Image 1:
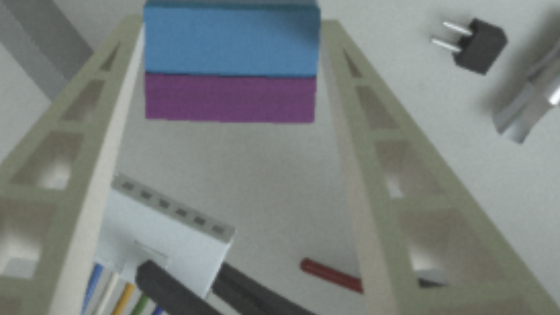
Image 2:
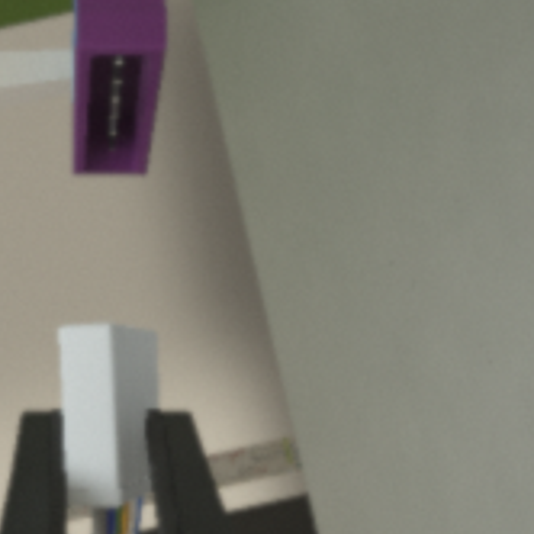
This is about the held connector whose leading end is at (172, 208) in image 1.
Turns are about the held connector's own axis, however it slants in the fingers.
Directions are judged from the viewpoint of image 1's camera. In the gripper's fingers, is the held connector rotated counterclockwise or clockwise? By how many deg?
16 degrees clockwise
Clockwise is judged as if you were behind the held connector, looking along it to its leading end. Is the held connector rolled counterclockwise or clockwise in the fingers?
Counterclockwise
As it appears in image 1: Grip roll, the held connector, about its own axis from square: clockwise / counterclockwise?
Clockwise
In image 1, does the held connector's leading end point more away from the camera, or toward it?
Toward
